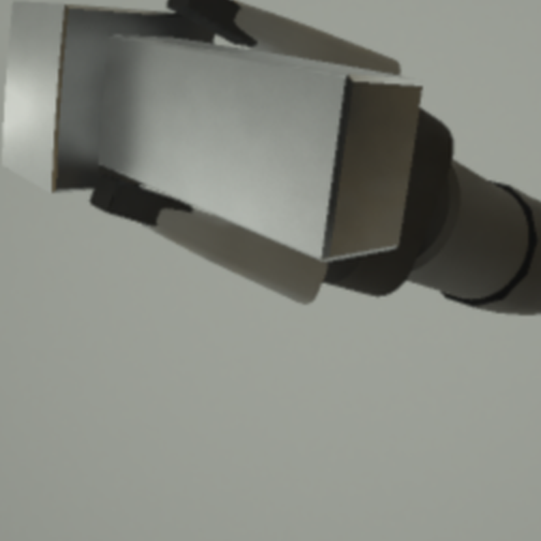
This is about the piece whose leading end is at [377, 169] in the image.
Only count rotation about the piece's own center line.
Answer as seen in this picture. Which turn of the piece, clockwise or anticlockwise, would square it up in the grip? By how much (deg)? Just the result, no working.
19° clockwise
